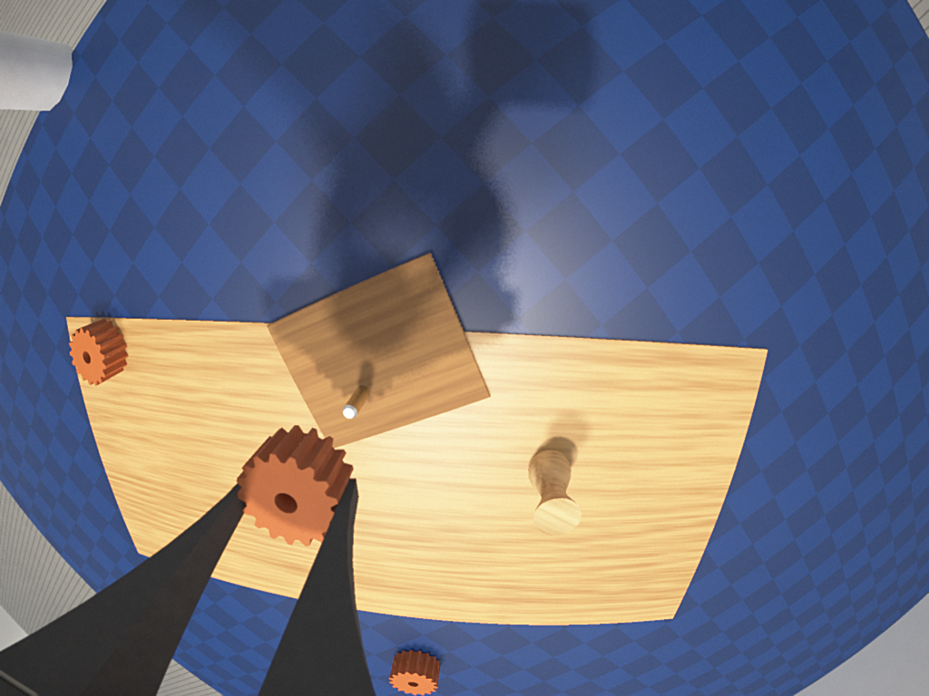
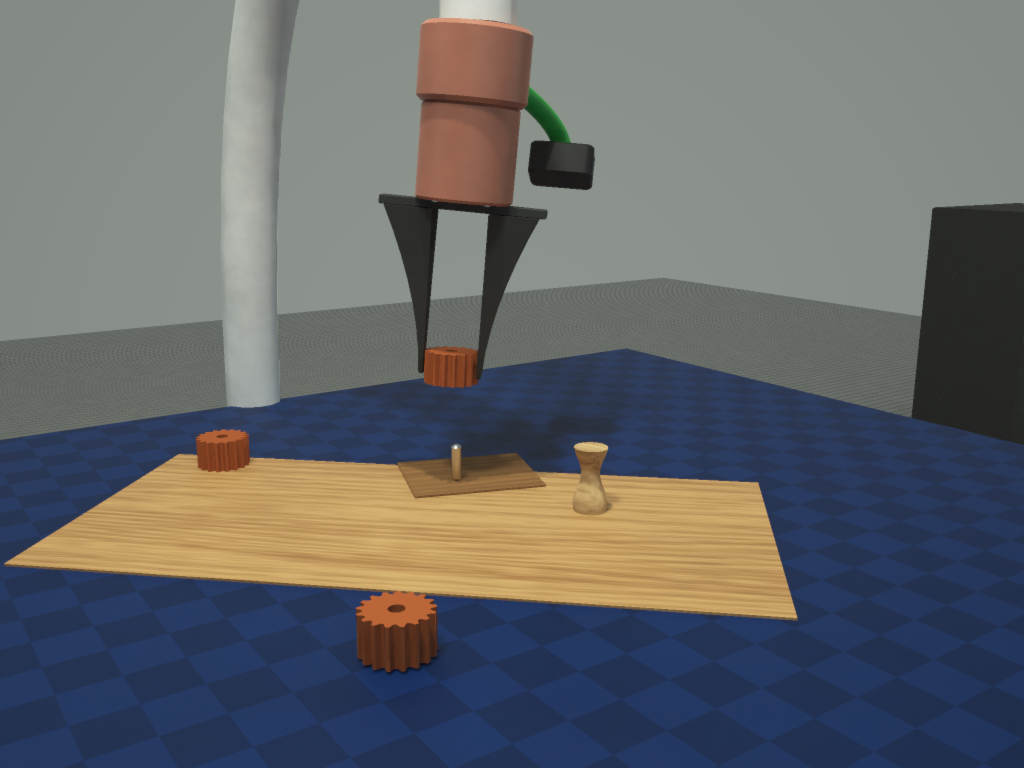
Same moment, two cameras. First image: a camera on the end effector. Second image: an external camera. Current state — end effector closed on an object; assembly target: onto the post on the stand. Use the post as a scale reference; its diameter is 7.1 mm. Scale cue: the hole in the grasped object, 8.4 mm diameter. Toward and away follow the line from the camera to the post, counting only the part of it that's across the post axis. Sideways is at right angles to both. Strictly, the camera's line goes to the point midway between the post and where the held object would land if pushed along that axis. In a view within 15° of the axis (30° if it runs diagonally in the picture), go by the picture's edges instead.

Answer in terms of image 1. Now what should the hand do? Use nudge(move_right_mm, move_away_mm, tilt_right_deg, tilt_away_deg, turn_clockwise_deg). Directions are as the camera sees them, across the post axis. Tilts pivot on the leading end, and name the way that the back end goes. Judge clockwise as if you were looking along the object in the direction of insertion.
nudge(1.4, -3.0, -1, 3, 0)
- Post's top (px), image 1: x=348, y=413
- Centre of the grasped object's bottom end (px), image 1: x=306, y=470
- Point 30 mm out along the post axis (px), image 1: x=326, y=446
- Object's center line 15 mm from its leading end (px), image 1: x=292, y=492
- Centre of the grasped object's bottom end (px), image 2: x=450, y=382
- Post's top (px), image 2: x=456, y=445
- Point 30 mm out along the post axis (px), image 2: x=455, y=403
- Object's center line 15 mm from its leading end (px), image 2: x=451, y=360
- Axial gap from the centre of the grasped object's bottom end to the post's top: 45.5 mm
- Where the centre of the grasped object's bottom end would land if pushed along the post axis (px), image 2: x=451, y=445
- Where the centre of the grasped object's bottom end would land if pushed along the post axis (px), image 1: x=343, y=416
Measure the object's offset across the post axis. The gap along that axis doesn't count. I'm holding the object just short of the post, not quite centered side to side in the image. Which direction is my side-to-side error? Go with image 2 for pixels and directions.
Leftward.
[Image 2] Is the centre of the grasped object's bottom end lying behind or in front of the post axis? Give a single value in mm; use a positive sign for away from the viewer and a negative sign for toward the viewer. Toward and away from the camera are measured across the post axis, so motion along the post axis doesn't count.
-1.1
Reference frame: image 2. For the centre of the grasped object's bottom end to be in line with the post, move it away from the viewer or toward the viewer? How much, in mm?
1.1 mm away
